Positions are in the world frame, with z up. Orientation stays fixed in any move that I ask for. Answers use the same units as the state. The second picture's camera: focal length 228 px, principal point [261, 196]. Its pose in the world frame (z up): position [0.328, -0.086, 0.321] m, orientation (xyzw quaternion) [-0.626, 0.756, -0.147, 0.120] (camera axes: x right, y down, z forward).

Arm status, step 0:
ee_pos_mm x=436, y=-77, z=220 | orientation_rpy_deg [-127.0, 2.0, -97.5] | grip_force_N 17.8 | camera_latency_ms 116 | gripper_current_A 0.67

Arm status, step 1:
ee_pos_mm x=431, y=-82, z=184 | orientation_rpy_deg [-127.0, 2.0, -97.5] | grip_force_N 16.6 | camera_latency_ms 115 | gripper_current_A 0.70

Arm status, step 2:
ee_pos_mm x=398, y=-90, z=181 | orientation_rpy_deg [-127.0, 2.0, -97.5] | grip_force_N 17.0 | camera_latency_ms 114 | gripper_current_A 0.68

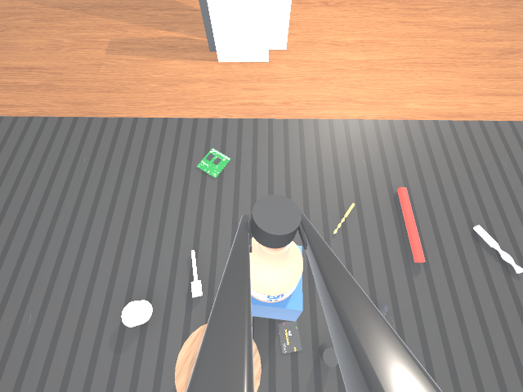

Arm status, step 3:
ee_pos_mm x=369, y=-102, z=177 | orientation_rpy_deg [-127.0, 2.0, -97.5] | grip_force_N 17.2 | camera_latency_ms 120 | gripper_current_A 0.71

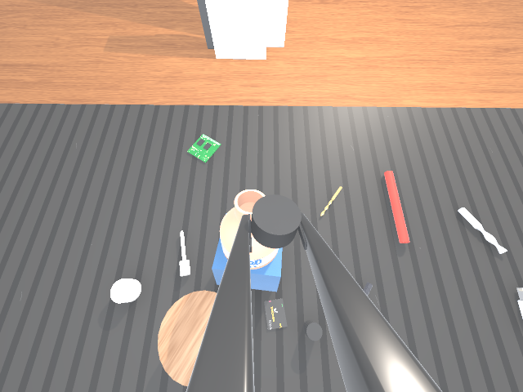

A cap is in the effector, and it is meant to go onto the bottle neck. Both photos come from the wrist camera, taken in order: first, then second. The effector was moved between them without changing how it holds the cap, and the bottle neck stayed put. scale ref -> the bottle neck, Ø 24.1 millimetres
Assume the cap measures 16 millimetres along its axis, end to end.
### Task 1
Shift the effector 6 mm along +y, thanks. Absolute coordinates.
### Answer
x=369, y=-96, z=177
